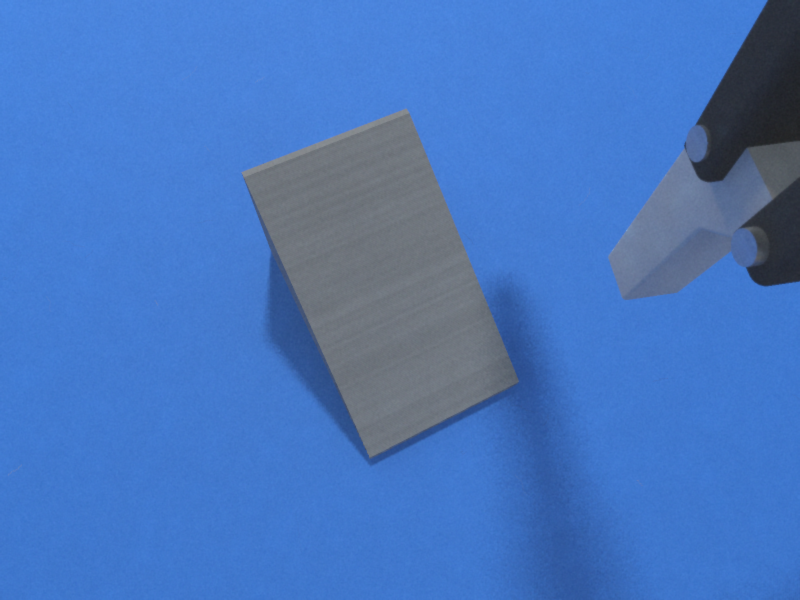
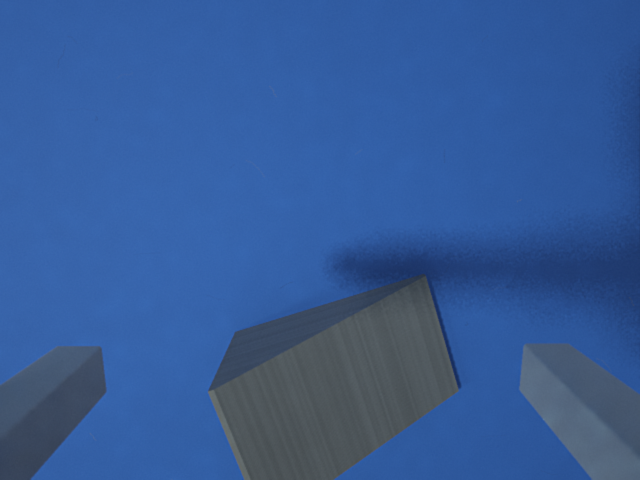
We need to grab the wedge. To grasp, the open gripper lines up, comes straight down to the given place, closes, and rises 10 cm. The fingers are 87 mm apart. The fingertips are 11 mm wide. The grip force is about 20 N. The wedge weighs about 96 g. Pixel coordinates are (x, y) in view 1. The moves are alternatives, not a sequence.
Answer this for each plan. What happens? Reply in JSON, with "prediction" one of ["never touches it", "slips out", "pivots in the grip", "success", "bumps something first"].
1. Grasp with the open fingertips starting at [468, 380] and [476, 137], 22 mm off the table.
{"prediction": "slips out"}
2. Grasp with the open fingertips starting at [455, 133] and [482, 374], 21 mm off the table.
{"prediction": "slips out"}
